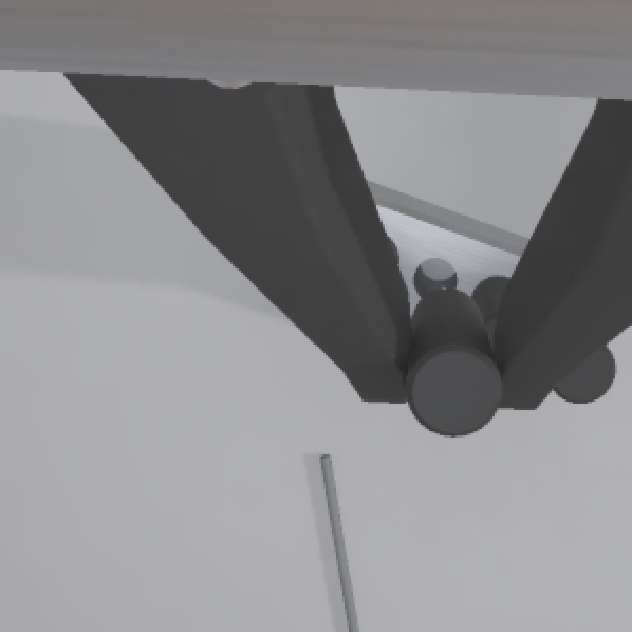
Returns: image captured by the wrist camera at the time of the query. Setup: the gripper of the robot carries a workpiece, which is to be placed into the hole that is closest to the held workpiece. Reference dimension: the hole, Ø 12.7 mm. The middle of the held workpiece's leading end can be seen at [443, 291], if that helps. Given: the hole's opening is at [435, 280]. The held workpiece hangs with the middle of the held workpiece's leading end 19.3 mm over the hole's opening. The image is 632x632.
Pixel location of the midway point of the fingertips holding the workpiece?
[451, 367]

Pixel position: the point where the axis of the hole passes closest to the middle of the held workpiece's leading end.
[433, 292]

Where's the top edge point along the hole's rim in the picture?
[435, 257]

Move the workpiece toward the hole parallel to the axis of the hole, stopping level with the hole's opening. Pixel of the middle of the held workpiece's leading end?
[444, 279]

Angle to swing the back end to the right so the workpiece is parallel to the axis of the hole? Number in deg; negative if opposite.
-2

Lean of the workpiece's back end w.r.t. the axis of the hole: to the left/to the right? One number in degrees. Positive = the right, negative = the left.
+2

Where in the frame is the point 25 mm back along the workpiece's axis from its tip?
[445, 309]

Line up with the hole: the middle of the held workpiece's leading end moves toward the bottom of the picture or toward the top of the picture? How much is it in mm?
0 mm

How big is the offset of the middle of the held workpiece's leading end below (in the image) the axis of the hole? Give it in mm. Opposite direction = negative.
0

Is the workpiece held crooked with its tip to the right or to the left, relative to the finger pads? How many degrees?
2° left

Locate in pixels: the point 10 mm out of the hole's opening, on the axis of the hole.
[434, 286]
